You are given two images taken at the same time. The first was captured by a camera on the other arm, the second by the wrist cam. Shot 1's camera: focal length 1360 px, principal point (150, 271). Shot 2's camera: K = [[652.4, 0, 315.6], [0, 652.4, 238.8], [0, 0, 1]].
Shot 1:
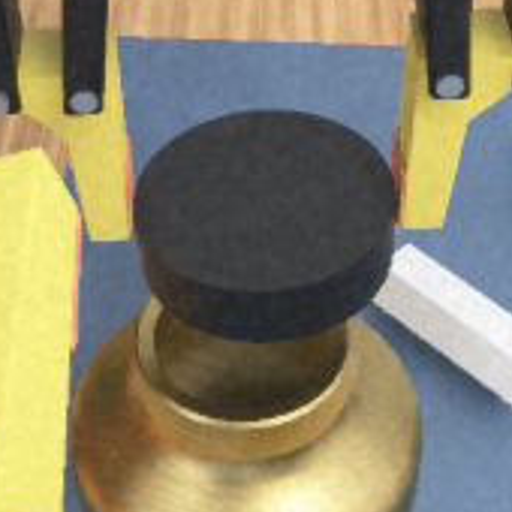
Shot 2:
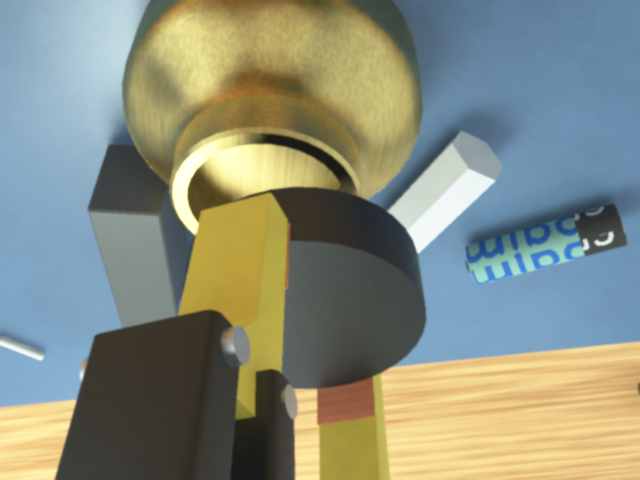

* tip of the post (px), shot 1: (242, 335)
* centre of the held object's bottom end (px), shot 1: (266, 247)
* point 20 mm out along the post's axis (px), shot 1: (241, 269)
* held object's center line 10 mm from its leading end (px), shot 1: (263, 210)
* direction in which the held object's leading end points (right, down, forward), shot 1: [0.11, 0.68, 0.72]
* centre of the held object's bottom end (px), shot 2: (303, 270)
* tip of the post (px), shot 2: (266, 203)
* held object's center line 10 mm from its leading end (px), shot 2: (302, 308)
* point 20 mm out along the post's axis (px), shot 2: (260, 273)
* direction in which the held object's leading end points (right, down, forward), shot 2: [0.00, -0.73, 0.69]
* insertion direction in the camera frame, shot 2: [0.01, -0.76, 0.64]
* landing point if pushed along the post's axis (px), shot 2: (305, 210)
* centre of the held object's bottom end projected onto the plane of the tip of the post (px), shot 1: (266, 305)
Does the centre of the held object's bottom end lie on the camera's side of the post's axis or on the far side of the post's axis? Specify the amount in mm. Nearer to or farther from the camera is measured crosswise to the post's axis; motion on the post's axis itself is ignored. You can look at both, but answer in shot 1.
8 mm to the far side
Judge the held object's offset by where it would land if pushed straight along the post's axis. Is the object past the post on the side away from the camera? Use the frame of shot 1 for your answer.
Yes
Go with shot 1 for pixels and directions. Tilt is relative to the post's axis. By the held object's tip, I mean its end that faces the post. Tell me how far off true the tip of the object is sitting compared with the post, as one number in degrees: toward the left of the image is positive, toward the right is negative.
-3°
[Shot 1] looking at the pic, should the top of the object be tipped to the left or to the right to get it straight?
right
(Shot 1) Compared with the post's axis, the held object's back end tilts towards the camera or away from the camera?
away
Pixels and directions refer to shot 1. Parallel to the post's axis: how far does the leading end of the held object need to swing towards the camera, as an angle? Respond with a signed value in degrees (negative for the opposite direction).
-2
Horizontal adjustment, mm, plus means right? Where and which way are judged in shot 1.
-5 mm
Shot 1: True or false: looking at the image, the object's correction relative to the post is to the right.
False
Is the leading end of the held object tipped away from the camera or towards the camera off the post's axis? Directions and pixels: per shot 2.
away
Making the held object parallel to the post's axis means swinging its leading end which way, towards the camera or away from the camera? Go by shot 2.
towards
